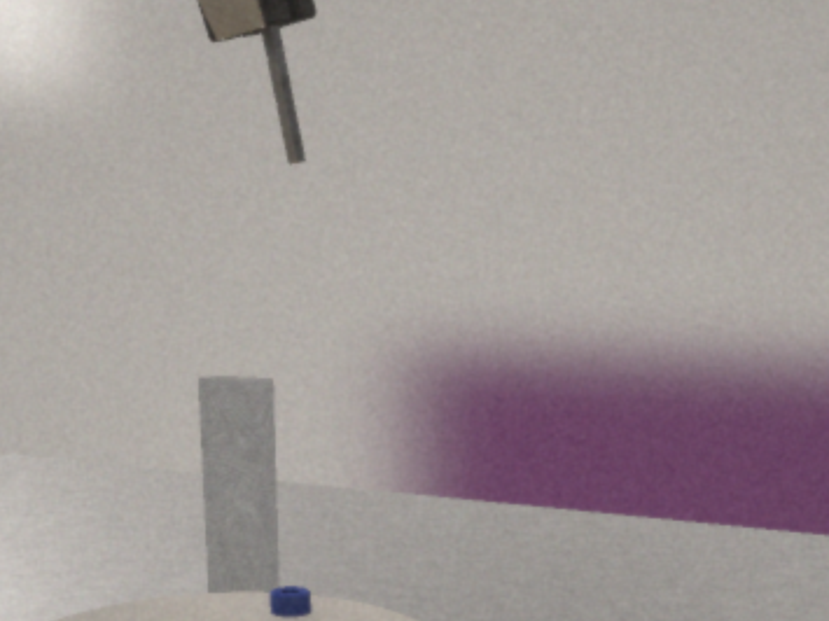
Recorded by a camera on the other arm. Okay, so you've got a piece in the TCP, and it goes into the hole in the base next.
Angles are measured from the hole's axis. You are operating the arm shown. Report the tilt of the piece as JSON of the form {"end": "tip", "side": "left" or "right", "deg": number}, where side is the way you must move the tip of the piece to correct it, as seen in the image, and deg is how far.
{"end": "tip", "side": "left", "deg": 11}

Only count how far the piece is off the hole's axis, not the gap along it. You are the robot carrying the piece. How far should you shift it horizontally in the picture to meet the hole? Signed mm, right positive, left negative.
-2.7 mm

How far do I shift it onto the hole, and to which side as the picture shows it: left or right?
2.7 mm to the left

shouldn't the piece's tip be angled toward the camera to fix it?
yes

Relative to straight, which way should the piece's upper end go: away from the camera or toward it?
Its upper end should go away from the camera.
